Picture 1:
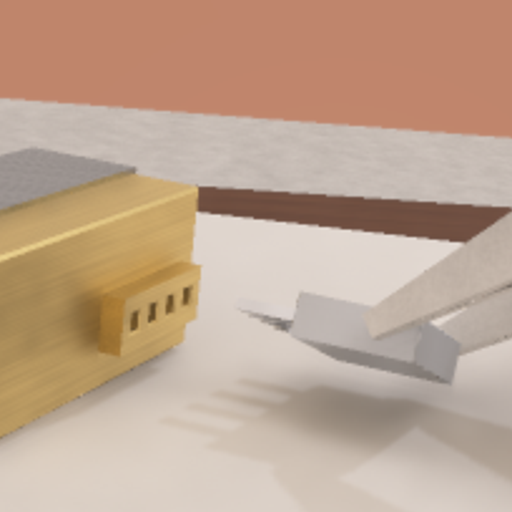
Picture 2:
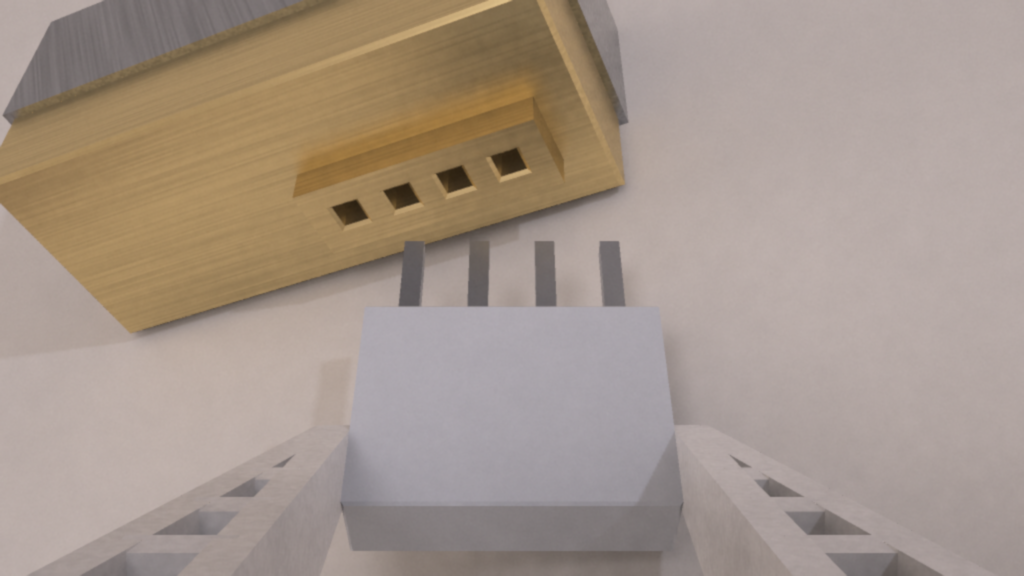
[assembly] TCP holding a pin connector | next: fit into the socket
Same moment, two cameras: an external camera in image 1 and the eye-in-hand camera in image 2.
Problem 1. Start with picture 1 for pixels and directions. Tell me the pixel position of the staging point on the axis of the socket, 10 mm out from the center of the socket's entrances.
(207,319)
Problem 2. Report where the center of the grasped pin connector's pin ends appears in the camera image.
(256,313)
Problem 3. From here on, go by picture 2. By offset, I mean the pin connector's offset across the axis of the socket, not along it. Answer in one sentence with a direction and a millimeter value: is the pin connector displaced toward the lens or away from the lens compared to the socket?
It is displaced 5 mm toward the lens.
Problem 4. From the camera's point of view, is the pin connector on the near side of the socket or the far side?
The near side.
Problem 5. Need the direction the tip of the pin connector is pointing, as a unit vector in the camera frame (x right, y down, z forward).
[0.00, -0.72, 0.69]
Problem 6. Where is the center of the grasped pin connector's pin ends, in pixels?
(511,248)
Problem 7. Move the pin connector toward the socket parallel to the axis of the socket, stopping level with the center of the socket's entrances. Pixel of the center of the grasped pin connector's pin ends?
(511,166)
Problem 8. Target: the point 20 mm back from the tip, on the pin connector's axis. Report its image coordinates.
(511,373)
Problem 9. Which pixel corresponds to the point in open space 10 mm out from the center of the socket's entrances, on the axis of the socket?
(423,241)
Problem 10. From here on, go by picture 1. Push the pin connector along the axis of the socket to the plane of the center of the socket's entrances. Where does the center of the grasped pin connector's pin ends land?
(187,298)
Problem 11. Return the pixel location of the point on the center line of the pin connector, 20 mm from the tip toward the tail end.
(346,333)
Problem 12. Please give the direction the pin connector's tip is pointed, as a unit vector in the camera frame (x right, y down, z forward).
[-0.93, -0.20, 0.31]
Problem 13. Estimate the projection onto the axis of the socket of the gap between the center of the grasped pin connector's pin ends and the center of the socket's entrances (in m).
0.016
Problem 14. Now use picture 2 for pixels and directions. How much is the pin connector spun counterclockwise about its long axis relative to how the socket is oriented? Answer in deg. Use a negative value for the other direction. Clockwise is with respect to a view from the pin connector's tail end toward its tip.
-22
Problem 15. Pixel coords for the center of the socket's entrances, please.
(427,190)
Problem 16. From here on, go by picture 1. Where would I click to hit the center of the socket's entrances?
(162,309)
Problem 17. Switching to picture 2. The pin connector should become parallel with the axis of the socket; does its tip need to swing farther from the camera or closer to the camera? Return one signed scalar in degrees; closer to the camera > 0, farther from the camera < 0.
0
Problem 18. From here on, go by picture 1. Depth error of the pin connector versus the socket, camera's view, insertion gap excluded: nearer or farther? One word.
farther
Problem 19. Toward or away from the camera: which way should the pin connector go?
Toward the camera
